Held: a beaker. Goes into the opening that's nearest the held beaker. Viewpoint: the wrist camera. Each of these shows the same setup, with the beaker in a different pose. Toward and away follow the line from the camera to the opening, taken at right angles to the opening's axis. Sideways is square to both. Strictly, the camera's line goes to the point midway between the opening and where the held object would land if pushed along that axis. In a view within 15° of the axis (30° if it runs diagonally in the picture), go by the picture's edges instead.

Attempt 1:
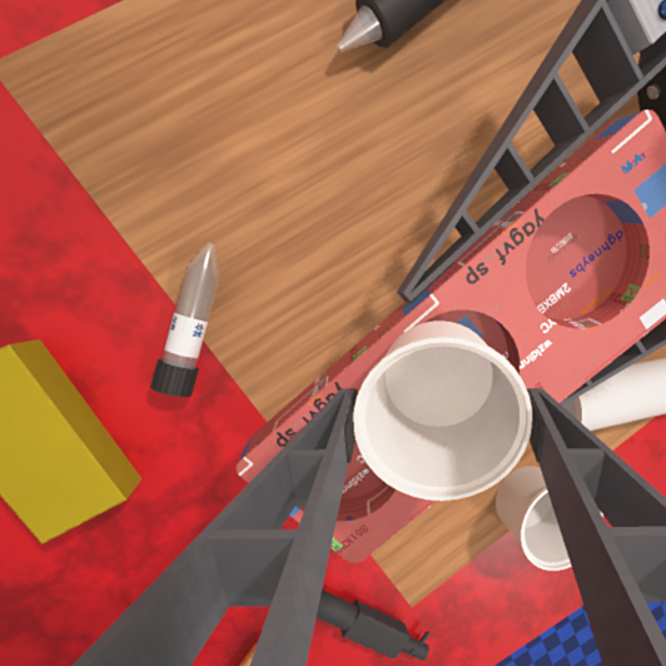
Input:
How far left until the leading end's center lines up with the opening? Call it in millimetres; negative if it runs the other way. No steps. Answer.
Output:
-6

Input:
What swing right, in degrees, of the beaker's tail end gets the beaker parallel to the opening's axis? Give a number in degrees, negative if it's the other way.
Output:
7

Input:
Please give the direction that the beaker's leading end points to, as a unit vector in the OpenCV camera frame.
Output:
[-0.02, -0.37, 0.93]

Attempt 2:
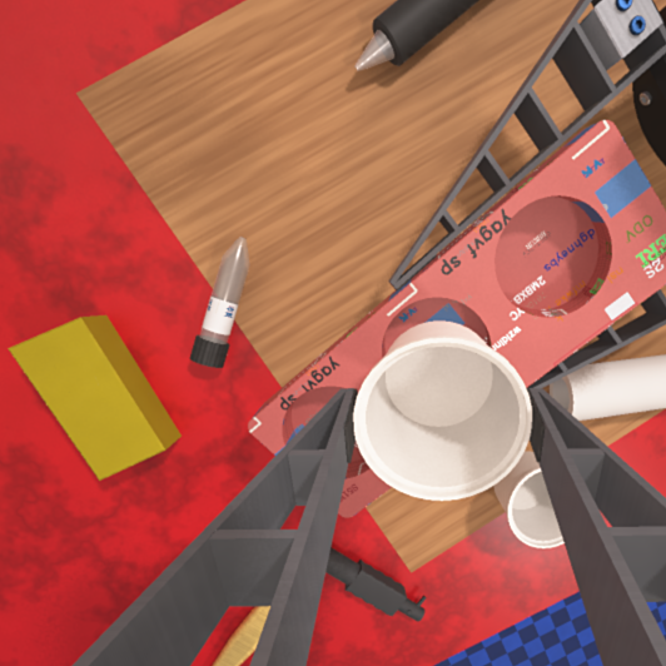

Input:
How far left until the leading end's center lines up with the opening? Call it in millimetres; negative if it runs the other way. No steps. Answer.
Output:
0

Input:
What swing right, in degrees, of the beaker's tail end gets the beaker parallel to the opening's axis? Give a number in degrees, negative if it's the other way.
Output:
0

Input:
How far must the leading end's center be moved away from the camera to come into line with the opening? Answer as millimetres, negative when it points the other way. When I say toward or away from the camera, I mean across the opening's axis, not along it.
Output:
0

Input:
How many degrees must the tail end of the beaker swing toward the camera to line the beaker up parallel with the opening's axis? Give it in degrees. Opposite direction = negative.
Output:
0

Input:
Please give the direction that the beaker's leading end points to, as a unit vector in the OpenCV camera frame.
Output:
[-0.02, -0.37, 0.93]
